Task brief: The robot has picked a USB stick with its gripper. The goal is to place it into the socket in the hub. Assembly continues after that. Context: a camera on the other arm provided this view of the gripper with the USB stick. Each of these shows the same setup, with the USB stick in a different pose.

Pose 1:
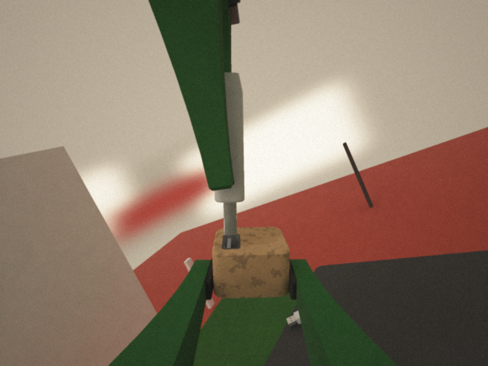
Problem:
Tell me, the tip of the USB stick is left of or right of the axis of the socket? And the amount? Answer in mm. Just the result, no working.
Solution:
0.0 mm
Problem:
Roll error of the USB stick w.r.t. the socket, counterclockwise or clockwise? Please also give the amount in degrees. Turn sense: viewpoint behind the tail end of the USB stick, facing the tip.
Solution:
0.0 degrees
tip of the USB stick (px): x=231, y=229
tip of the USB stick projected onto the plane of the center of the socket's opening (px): x=231, y=241
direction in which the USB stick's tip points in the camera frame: [0.02, 0.98, 0.18]

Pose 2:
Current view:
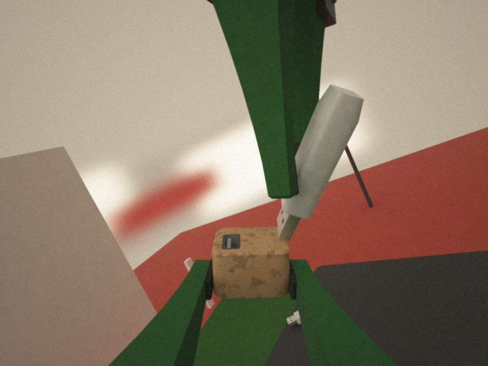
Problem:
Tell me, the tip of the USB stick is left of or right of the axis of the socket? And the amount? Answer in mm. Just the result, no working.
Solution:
19.4 mm right
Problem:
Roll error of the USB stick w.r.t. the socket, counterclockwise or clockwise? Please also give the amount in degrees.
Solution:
2.6 degrees clockwise
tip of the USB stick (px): x=282, y=229
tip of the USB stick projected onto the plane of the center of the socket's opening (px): x=282, y=235
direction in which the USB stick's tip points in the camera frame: [-0.27, 0.83, 0.49]

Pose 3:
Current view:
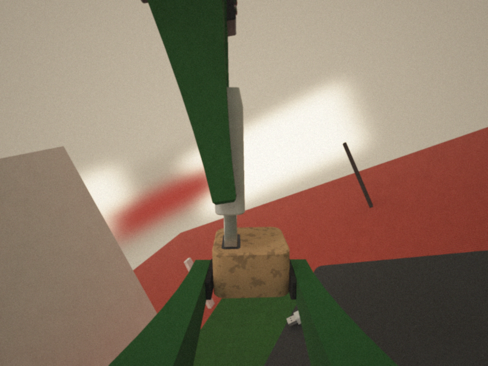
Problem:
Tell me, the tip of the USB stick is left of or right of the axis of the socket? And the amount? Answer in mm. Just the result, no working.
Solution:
0.0 mm
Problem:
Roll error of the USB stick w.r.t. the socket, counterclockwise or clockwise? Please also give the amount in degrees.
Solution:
0.0 degrees
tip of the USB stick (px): x=231, y=240
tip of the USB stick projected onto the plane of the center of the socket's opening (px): x=231, y=241
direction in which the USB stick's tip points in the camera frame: [0.02, 0.98, 0.18]

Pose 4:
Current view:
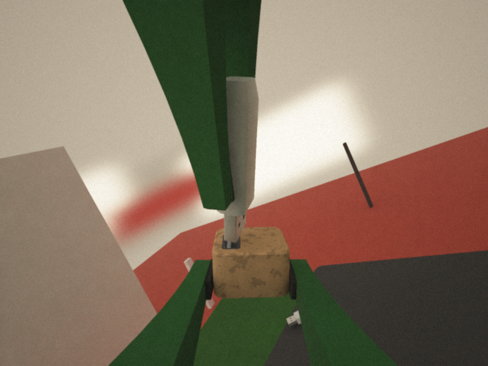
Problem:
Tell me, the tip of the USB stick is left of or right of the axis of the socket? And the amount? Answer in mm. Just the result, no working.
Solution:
1.6 mm right
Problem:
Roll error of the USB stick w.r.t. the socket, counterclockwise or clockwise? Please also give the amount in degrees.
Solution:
18.6 degrees clockwise
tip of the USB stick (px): x=235, y=232
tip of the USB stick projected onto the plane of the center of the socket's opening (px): x=235, y=240
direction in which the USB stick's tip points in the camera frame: [-0.02, 0.90, 0.44]

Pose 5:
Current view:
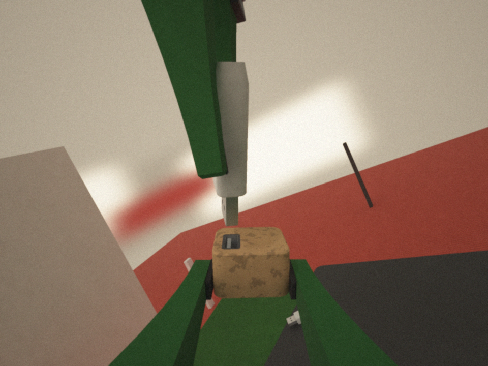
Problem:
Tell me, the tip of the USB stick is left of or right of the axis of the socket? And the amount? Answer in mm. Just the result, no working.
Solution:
0.4 mm left
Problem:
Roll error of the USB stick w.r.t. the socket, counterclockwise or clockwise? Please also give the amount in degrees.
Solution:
10.5 degrees counterclockwise
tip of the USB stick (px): x=229, y=217
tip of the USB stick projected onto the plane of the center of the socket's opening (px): x=230, y=238
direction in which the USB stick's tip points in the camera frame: [-0.01, 0.92, 0.38]

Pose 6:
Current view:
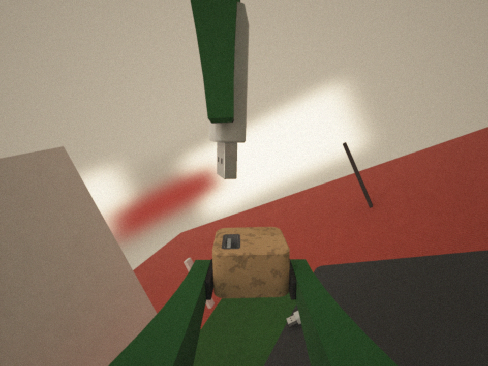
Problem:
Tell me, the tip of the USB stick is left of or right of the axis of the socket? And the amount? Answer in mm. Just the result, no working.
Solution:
1.2 mm left
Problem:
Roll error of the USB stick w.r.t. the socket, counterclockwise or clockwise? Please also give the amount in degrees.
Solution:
15.8 degrees counterclockwise
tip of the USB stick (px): x=226, y=176
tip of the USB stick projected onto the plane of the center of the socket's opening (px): x=228, y=242
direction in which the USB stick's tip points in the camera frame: [-0.03, 0.98, 0.18]

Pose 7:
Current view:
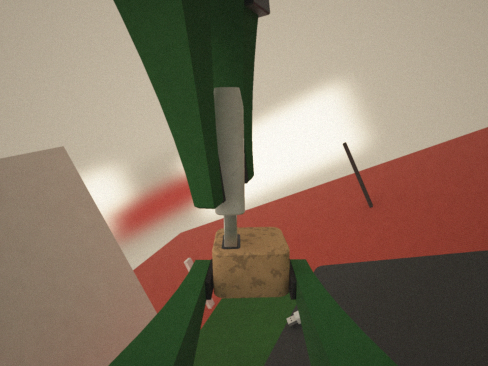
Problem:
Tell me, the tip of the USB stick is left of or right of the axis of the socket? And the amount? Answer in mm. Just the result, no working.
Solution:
0.0 mm
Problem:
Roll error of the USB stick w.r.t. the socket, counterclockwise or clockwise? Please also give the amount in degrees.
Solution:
0.0 degrees
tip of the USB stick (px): x=231, y=240
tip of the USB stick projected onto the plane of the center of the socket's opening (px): x=231, y=241
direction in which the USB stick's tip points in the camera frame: [0.02, 0.98, 0.18]
